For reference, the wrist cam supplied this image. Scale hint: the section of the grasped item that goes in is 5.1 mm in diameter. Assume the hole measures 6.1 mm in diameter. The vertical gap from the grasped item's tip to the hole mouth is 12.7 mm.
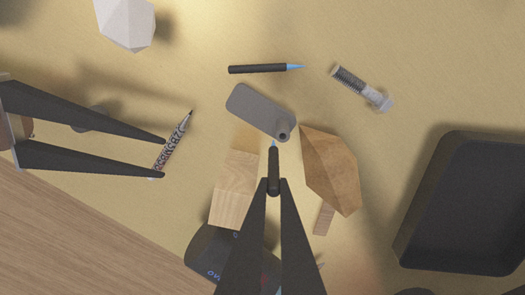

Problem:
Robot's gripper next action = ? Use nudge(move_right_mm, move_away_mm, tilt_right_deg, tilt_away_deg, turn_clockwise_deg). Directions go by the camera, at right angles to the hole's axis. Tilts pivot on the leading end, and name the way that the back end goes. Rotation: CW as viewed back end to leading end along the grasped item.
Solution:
nudge(7.5, 2.6, -1, 0, 0)
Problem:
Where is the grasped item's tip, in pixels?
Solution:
x=273, y=140
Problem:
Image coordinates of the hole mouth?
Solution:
x=282, y=136
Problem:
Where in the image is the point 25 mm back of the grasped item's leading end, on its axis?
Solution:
x=273, y=155
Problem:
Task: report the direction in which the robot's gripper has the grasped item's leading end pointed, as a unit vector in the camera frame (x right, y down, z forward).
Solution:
[0.02, -0.45, 0.89]
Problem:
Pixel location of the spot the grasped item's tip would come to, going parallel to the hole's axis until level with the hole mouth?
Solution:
x=273, y=133
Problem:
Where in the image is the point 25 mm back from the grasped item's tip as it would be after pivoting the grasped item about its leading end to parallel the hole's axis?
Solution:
x=272, y=155
